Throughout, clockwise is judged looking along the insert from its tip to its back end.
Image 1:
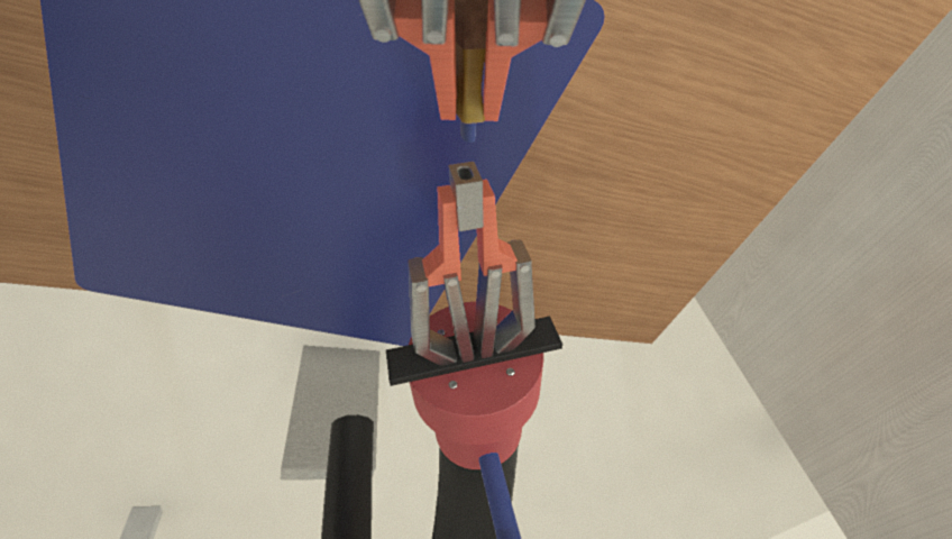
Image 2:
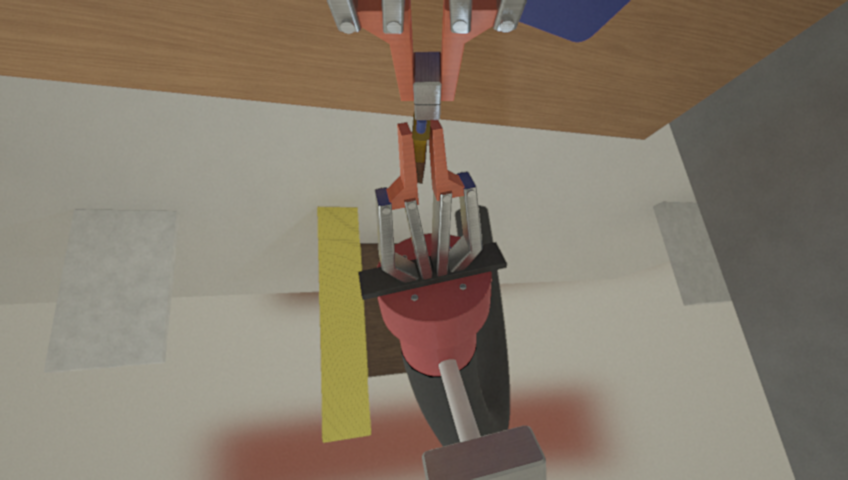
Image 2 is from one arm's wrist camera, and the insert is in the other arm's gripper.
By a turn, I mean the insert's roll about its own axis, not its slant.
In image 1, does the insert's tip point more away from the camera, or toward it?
Away
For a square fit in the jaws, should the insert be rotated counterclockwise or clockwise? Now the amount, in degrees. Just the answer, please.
Counterclockwise, 17°
